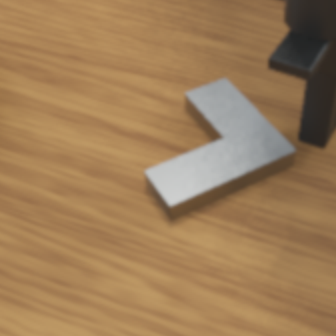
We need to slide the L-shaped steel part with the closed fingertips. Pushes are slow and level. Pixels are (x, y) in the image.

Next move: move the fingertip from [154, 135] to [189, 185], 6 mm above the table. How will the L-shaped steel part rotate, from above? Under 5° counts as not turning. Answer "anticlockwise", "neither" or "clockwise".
anticlockwise
